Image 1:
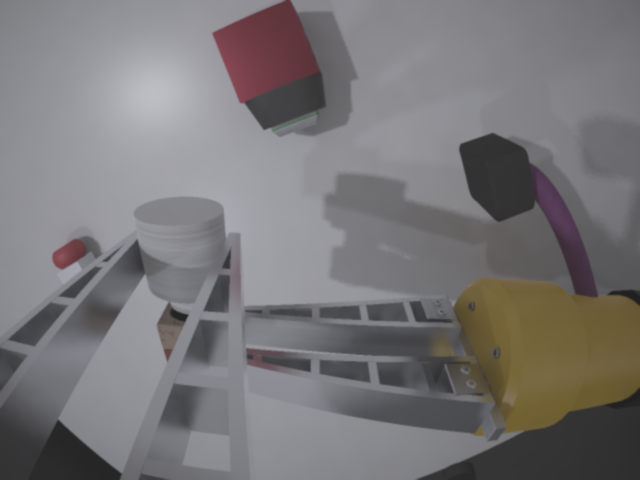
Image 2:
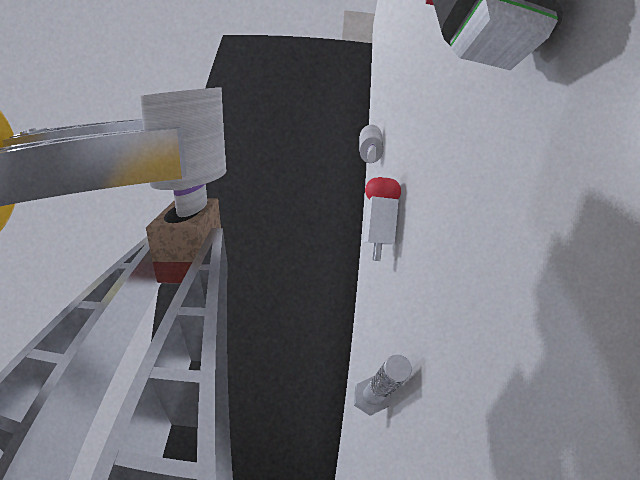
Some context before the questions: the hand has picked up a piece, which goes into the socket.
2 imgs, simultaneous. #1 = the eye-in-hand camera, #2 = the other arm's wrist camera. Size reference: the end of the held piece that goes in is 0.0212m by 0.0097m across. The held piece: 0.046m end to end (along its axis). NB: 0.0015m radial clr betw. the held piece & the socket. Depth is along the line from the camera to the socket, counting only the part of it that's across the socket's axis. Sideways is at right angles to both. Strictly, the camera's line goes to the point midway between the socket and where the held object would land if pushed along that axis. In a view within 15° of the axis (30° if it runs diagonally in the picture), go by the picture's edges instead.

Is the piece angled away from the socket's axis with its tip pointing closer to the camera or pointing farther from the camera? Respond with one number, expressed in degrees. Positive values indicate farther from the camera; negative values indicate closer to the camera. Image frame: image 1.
0
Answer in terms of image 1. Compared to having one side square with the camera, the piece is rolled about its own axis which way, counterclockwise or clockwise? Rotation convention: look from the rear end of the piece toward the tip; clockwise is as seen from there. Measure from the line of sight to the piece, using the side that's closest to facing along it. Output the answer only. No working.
clockwise
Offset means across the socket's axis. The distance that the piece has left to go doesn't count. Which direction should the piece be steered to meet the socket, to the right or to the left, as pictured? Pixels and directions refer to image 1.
It should be steered to the right.
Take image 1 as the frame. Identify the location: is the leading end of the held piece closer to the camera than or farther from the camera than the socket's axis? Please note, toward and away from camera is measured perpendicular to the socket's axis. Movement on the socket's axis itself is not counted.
farther
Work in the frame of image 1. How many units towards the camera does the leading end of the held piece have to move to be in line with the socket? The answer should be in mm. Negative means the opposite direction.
3.6
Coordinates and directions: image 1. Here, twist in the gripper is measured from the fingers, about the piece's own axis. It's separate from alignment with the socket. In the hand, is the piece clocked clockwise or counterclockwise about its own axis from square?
clockwise
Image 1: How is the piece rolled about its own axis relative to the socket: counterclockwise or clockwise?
clockwise
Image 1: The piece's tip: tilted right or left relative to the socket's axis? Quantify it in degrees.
0 deg
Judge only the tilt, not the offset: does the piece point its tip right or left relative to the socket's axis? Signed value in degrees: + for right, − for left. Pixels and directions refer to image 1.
0
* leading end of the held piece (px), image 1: (192, 308)
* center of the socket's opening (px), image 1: (197, 312)
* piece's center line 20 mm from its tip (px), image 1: (186, 269)
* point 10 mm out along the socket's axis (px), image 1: (193, 293)
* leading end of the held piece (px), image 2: (192, 208)
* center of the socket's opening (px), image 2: (184, 211)
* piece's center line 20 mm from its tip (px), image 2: (187, 159)
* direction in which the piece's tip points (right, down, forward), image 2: [0.00, 0.91, 0.41]
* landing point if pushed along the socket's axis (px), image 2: (192, 208)
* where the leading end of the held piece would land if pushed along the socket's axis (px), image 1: (192, 308)
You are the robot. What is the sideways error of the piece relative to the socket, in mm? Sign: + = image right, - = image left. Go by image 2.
+3.5 mm
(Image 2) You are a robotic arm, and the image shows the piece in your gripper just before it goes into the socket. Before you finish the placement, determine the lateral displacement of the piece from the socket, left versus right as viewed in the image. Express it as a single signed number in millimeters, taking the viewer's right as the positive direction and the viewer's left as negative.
+3.5 mm
